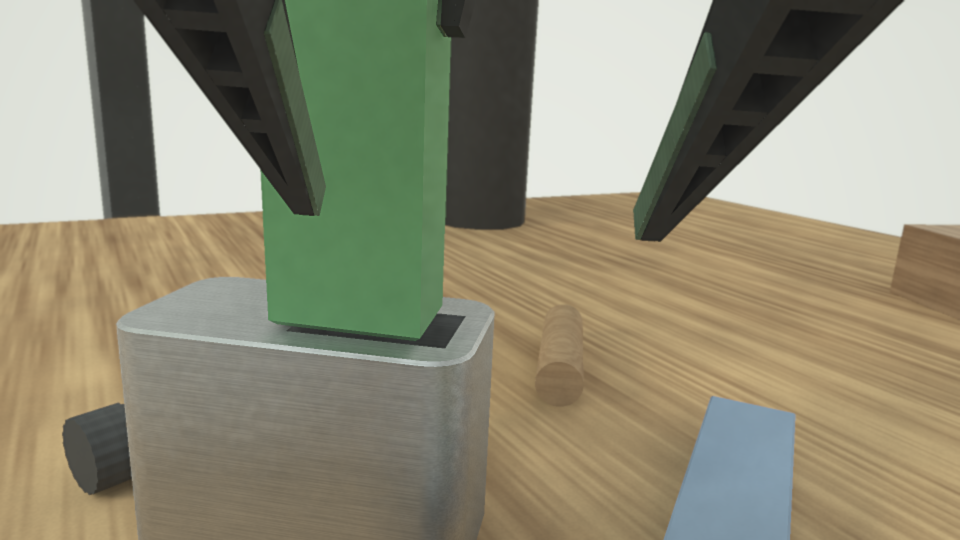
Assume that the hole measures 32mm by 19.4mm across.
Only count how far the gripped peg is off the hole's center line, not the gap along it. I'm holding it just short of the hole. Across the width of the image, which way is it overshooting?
To the left.

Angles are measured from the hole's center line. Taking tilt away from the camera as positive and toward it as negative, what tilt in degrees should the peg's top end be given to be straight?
+3°

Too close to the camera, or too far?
Too far.

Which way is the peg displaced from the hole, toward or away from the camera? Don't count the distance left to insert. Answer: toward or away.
away

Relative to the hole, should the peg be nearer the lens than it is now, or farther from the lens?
Nearer
